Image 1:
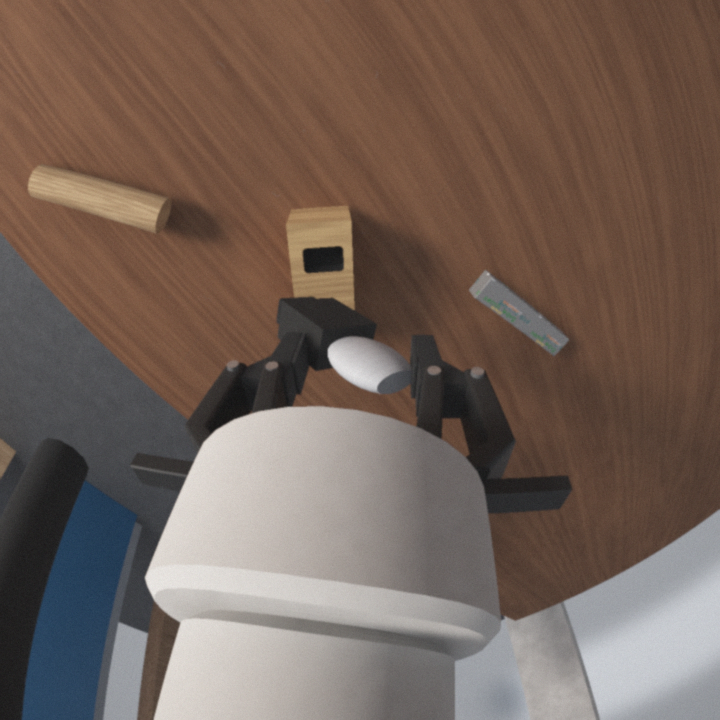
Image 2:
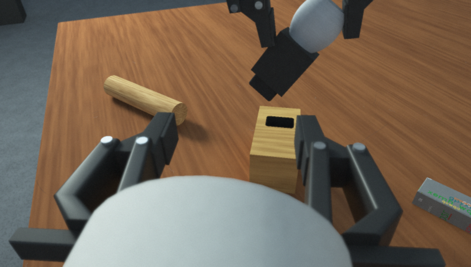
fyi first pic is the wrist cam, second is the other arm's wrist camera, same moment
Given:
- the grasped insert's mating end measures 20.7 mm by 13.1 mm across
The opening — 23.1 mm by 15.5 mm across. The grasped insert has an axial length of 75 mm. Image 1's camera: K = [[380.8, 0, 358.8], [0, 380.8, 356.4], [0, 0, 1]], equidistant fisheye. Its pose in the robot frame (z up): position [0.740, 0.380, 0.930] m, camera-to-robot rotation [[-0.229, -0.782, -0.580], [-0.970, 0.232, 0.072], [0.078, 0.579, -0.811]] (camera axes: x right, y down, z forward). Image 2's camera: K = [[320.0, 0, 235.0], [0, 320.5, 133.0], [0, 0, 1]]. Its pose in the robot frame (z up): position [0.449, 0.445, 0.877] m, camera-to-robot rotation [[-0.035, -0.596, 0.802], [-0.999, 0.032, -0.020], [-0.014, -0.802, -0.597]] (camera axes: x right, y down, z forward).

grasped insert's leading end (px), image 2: (261, 90)
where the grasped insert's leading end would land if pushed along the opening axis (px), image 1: (298, 280)
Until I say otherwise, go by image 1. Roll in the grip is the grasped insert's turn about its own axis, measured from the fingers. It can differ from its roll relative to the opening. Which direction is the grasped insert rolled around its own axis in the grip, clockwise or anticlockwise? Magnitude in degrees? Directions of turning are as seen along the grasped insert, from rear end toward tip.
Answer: clockwise, 17°
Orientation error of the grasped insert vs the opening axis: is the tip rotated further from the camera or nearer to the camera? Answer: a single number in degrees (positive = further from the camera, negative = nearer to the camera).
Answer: 6
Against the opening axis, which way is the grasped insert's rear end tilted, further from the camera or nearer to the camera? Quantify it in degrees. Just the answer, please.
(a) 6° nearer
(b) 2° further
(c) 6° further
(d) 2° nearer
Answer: a
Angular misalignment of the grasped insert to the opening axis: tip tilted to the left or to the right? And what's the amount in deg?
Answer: left, 33°
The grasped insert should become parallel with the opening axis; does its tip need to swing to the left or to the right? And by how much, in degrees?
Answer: right, 33°
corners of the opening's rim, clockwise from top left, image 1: (301, 248), (343, 245), (344, 271), (304, 273)
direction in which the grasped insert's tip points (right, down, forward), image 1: [-0.62, -0.45, 0.65]
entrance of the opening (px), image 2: (279, 121)
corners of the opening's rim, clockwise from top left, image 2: (266, 115), (294, 117), (293, 128), (264, 126)
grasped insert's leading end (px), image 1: (294, 309)
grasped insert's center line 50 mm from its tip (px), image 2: (306, 36)
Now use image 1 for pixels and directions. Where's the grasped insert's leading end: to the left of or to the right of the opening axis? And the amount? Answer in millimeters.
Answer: left, 13.0 mm
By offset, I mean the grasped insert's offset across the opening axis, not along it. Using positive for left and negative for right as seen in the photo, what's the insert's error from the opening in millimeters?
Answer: +13.0 mm
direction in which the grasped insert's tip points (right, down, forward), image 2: [-0.53, 0.62, 0.58]
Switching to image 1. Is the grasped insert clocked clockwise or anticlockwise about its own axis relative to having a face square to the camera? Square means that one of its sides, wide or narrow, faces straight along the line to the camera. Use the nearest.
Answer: anticlockwise
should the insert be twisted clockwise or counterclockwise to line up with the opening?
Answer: counterclockwise
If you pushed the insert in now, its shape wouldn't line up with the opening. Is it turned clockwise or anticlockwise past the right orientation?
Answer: It's turned clockwise past it.
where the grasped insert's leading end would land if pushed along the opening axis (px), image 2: (260, 128)
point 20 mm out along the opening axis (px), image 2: (281, 101)
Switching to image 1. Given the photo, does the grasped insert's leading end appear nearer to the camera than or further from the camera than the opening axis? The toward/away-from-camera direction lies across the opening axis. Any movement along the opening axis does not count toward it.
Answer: further
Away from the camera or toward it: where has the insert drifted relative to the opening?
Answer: Away from it
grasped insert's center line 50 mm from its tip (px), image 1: (355, 352)
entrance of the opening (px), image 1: (323, 259)
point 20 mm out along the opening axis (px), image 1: (323, 273)
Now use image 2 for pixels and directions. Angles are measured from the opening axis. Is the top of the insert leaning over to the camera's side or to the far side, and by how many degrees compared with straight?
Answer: To the camera's side, 2 degrees.
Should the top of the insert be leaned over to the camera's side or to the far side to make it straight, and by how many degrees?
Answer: To the far side, 2 degrees.
